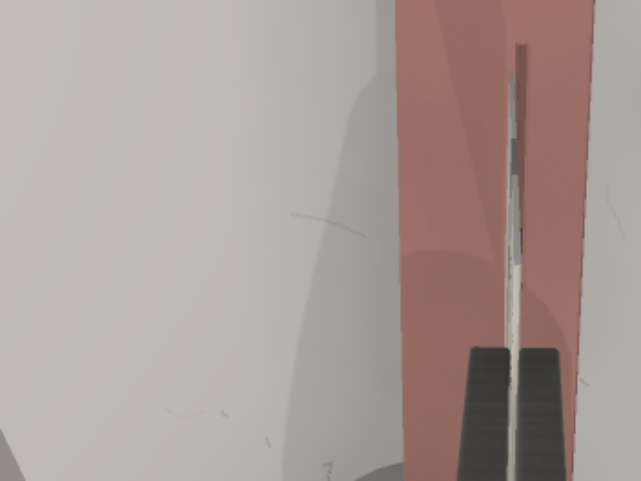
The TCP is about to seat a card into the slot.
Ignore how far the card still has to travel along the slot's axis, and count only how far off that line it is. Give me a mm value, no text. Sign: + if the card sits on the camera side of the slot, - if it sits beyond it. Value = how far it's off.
-3.0
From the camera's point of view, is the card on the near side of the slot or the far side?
The far side.
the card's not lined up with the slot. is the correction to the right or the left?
to the right
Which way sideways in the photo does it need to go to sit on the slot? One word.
right
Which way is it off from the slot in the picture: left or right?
Left
